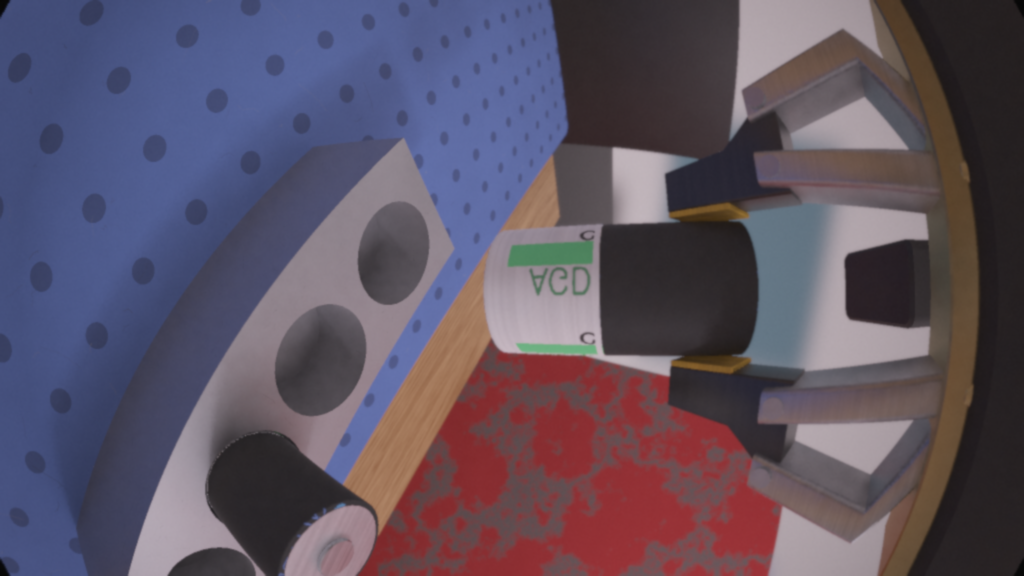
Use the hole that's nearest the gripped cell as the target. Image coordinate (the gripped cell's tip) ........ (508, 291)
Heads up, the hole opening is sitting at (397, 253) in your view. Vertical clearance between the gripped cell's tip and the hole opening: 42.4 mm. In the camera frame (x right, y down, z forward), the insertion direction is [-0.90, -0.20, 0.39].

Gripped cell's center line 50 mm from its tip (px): (698, 288)
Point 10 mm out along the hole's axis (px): (419, 258)
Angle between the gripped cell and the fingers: 36 deg
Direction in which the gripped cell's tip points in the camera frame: [-0.94, 0.02, 0.35]
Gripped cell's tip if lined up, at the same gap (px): (511, 277)
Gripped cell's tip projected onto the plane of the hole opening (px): (393, 265)

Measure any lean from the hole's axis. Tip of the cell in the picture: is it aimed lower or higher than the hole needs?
lower

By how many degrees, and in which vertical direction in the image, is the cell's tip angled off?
12° down

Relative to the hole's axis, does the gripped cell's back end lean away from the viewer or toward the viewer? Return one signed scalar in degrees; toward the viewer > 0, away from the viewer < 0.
-2

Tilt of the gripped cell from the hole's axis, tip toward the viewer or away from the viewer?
Toward

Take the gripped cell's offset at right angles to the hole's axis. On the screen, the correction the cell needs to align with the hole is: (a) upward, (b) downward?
(a) upward

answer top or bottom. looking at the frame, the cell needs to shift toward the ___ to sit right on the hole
top
